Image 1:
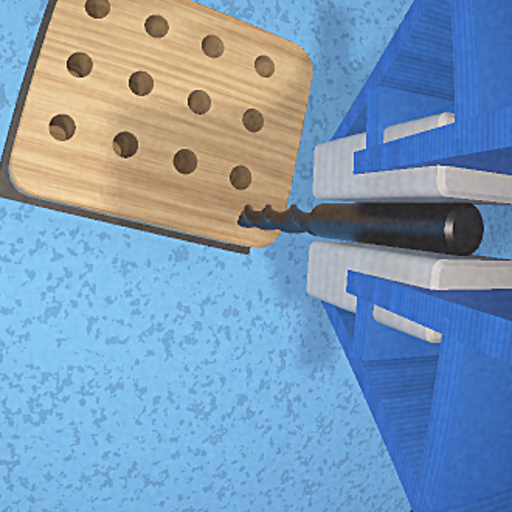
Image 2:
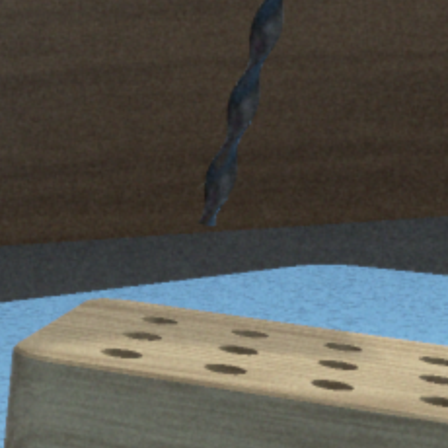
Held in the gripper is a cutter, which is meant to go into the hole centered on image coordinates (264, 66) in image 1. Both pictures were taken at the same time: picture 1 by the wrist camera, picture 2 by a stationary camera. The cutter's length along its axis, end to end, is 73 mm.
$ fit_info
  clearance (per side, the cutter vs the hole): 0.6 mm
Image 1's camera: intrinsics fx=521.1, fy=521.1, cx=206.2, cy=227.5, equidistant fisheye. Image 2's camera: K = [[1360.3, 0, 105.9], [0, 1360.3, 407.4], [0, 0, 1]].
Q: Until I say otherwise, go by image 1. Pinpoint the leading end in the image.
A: (245, 215)
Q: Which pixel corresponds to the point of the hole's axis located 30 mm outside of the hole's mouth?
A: (330, 36)
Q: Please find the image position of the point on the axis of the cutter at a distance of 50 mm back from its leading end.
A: (355, 222)
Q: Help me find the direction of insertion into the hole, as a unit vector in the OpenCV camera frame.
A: [-0.39, -0.04, 0.92]
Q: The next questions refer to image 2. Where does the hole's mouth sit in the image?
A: (121, 353)
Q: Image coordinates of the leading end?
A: (206, 224)
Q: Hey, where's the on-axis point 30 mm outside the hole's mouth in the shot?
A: (144, 148)
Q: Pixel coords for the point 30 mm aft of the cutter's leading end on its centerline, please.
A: (258, 52)
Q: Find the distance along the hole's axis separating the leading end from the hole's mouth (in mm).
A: 16.0 mm
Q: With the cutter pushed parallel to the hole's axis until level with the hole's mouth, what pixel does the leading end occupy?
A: (195, 314)
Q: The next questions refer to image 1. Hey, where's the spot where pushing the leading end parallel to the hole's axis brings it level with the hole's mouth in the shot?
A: (216, 214)
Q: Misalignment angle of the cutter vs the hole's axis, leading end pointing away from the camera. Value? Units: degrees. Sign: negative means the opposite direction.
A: 9.4
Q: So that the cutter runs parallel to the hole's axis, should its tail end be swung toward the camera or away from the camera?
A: away
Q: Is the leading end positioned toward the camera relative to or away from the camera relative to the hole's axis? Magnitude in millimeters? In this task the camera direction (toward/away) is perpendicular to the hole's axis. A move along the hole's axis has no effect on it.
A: toward, 24.5 mm
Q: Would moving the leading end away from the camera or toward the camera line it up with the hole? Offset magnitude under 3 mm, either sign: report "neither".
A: away
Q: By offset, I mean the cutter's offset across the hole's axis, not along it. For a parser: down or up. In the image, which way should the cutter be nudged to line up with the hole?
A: up
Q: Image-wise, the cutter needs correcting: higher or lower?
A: Higher
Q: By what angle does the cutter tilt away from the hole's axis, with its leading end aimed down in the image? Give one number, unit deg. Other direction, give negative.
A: 3.1
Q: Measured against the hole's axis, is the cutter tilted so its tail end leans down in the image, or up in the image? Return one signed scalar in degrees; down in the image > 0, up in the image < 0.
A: -3.1
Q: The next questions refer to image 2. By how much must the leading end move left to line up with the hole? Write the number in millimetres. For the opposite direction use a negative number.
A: 11.0
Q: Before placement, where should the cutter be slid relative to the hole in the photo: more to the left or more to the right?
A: It should be slid more to the left.
